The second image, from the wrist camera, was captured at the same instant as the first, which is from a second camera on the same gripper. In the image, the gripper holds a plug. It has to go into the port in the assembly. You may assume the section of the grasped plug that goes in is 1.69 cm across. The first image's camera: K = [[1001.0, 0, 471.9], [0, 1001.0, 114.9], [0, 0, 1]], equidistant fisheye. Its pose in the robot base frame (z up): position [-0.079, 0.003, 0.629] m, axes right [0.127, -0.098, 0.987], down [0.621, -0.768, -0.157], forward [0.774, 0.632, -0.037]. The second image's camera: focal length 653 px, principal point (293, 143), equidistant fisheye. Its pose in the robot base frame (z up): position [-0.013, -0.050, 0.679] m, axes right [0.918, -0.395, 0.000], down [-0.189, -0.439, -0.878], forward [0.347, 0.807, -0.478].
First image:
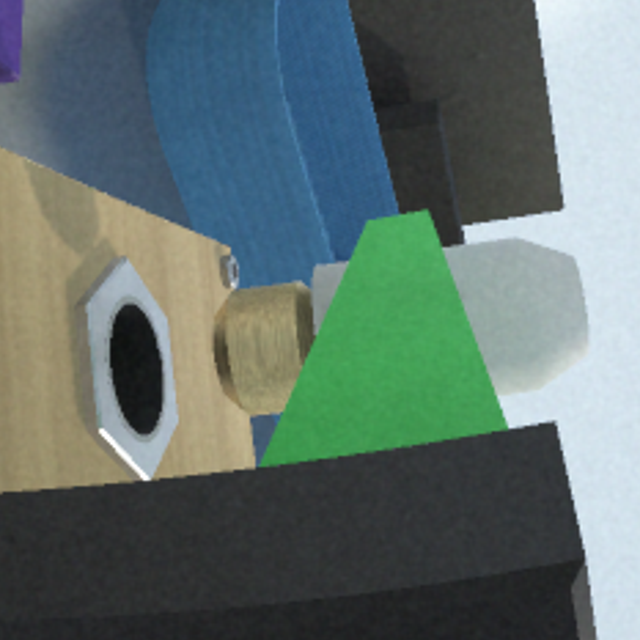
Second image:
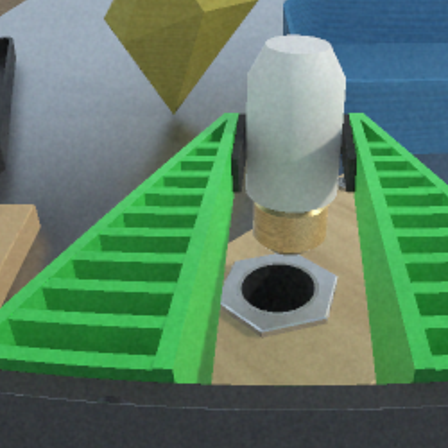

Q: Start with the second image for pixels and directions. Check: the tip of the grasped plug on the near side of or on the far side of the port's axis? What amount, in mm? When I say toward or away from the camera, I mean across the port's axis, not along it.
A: 4.2 mm to the far side
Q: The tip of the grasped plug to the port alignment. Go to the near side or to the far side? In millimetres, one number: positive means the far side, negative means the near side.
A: -4.2
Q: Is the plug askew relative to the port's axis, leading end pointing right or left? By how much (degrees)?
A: 2 degrees left
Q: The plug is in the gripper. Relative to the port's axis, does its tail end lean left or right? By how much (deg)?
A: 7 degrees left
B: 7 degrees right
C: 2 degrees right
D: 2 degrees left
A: C
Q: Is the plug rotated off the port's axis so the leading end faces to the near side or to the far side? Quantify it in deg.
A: 3 degrees to the near side
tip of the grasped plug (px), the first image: (225, 354)
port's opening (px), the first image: (137, 369)
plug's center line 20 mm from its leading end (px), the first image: (373, 336)
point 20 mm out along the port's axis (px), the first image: (282, 353)
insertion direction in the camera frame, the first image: [-0.99, 0.16, 0.04]
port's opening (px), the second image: (278, 287)
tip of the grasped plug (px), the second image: (289, 240)
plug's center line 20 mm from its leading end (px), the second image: (292, 164)
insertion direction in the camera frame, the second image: [0.00, 0.88, 0.48]
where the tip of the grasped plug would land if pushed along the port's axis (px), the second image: (289, 276)
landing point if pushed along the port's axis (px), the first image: (151, 362)
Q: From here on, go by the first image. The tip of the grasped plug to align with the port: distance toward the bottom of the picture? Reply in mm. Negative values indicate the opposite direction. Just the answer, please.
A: 0.7
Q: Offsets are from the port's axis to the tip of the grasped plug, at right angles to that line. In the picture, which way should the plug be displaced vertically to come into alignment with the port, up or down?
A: Down
